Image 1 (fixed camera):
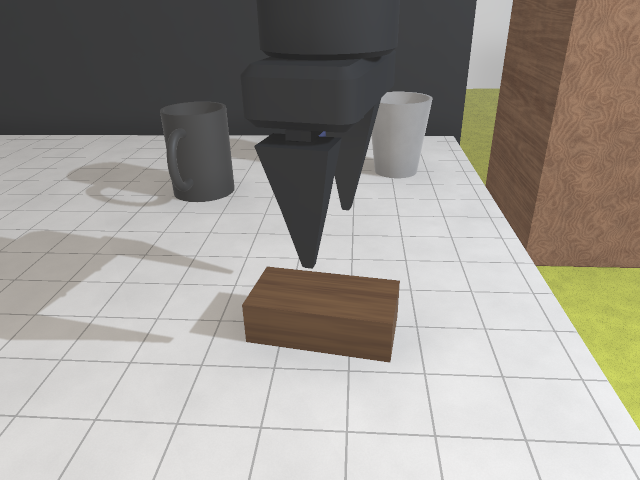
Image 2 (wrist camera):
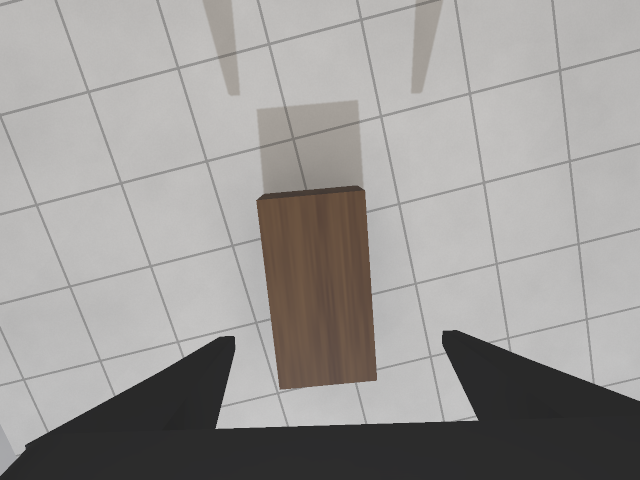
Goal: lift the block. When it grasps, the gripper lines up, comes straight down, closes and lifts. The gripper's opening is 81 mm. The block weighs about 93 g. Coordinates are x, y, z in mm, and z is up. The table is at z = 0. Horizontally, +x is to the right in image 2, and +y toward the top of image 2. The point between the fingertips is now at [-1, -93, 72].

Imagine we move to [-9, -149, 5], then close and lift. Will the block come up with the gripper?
No.

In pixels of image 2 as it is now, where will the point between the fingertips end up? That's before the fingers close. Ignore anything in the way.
[316, 375]

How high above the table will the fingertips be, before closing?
5 mm
